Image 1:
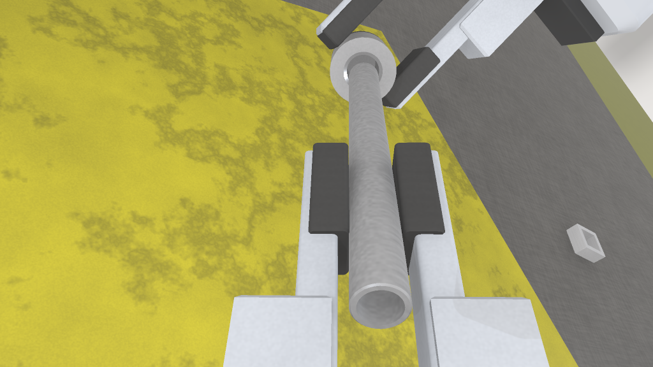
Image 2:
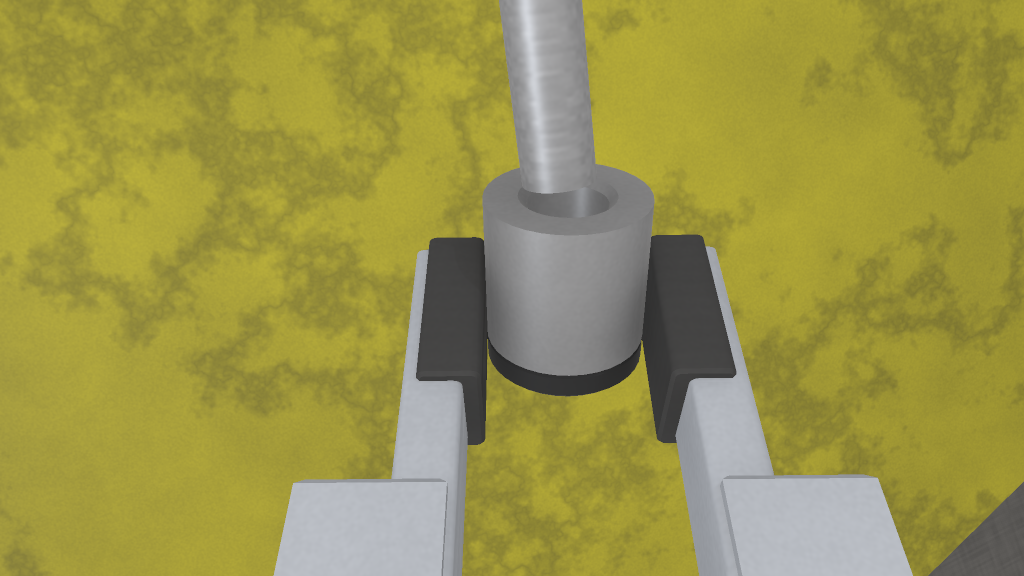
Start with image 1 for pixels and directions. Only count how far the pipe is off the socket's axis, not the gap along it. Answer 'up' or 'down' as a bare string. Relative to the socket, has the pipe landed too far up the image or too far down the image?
down
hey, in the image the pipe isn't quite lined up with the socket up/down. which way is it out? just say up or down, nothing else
down
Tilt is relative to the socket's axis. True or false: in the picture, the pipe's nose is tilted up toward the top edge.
True
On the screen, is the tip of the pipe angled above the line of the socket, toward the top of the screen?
Yes
